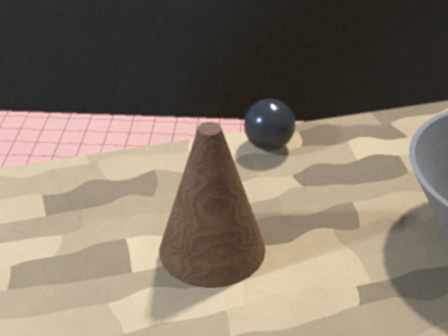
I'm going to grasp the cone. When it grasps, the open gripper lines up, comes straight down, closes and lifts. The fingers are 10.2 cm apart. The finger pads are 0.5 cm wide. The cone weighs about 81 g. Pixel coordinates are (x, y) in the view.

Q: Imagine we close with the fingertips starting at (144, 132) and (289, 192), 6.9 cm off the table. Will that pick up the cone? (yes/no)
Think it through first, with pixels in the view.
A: Way in: clear.
The fingers overlap it by 2.3 cm from their tips.
Width at the pads: 2.6 cm
Once gripped, the pads press on it about 15° from head-on.
Weight: about 81 g
Center of mass: (211, 215), 0.1 cm horizontally from the middle of where it's gripped
The pads can hold that.
Answer: yes
